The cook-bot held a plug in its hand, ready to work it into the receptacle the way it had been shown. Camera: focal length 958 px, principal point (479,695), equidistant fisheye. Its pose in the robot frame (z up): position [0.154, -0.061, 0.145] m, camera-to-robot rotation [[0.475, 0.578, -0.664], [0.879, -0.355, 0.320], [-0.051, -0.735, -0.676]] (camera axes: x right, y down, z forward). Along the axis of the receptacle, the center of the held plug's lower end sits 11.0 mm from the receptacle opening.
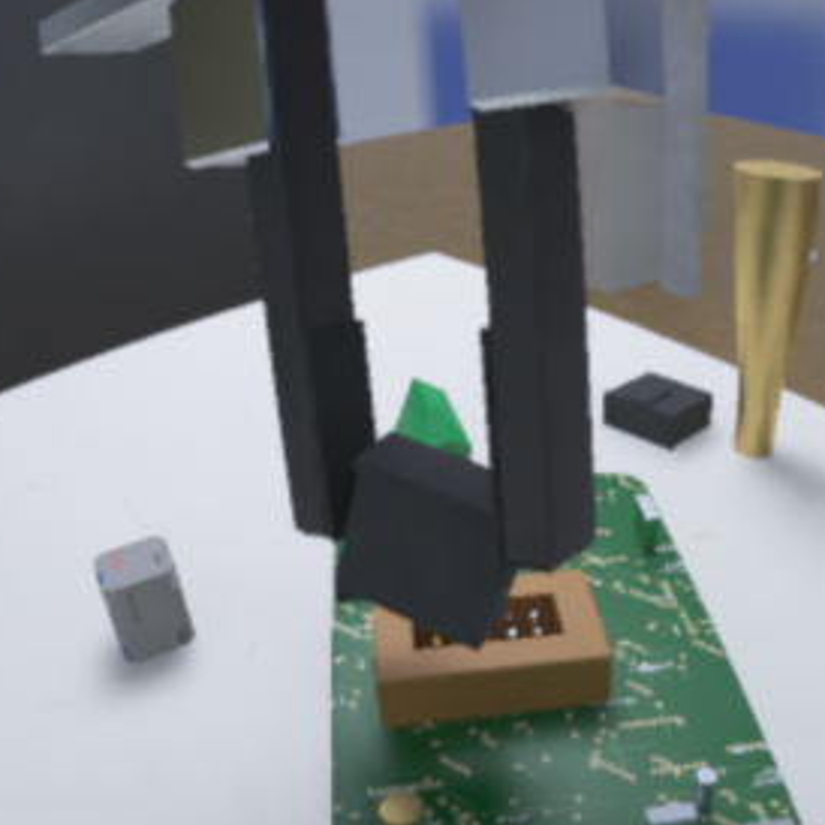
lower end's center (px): (418,602)
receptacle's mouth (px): (485,620)
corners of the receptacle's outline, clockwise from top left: (409,607), (553,592), (565,634), (413,650)
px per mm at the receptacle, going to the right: 6.1
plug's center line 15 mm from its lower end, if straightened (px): (408,518)
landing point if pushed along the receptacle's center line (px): (424,657)
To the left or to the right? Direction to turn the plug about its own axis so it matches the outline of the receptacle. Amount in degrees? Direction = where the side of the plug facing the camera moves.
26° right
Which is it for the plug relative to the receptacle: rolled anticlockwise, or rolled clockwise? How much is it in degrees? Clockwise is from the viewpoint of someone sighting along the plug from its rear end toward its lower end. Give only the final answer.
26° clockwise
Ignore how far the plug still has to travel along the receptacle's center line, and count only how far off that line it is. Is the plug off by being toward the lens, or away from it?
Toward the lens, 8.2 mm.
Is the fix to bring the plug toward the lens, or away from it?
Away from the lens, 8.2 mm.
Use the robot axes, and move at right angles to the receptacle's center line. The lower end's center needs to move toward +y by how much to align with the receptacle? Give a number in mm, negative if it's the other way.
12.8
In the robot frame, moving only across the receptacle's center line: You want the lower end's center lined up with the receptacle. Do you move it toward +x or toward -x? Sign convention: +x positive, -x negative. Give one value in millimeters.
-3.2
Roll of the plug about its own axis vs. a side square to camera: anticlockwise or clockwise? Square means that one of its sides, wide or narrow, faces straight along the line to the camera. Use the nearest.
clockwise
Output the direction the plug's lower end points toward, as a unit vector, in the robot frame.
[-0.14, -0.29, -0.95]
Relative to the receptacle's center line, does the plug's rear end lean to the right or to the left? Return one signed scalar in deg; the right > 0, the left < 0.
18
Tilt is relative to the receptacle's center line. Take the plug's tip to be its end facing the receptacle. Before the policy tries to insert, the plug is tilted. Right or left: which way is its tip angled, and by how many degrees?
Left, 18 degrees
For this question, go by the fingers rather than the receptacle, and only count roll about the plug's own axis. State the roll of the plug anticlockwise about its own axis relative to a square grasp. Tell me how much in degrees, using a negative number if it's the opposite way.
15
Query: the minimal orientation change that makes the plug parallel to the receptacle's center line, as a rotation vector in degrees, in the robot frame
[17, -8, 0]
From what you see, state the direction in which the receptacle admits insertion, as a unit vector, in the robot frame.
[0.00, 0.00, -1.00]
